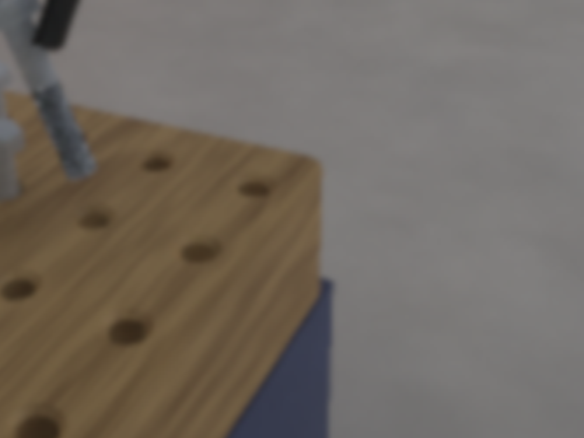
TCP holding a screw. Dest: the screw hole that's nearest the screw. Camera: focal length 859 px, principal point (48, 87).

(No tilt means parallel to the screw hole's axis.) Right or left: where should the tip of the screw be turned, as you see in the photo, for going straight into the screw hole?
left
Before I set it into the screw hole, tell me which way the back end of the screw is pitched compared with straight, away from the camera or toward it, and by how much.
Away from the camera by 6°
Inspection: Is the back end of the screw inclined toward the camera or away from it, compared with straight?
The back end is inclined 6° away from the camera.
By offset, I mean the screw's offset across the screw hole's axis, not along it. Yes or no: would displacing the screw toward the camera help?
Yes
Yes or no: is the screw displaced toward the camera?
No
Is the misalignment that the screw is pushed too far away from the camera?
Yes
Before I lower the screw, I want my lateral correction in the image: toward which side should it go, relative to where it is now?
The right.
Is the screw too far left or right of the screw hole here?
left
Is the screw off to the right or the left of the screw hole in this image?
The left
